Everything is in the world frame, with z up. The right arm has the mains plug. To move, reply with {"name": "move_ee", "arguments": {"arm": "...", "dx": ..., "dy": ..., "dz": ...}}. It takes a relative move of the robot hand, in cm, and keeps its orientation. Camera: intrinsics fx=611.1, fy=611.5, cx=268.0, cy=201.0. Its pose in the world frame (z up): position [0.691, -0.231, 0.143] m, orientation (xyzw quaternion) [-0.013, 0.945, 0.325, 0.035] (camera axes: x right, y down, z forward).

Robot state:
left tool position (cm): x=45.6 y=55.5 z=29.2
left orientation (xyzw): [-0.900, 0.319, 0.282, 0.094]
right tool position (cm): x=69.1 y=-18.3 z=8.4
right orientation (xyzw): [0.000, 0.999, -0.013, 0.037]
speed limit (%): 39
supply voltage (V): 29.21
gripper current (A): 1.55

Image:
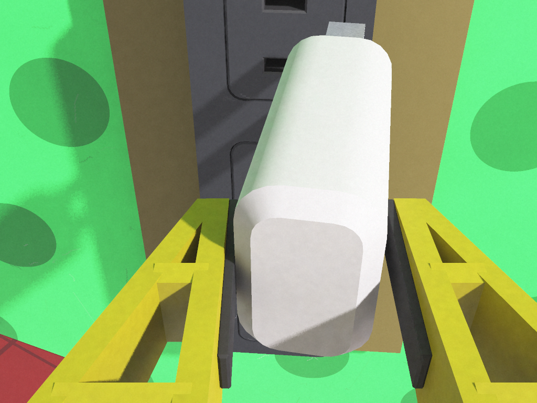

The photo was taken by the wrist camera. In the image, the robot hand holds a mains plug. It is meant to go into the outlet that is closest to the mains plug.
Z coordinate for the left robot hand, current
29.2

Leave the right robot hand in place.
{"name": "move_ee", "arguments": {"arm": "right", "dx": 0.0, "dy": 0.0, "dz": 0.0}}

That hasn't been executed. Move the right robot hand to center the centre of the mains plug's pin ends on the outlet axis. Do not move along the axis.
{"name": "move_ee", "arguments": {"arm": "right", "dx": 1.1, "dy": -0.1, "dz": 0.0}}
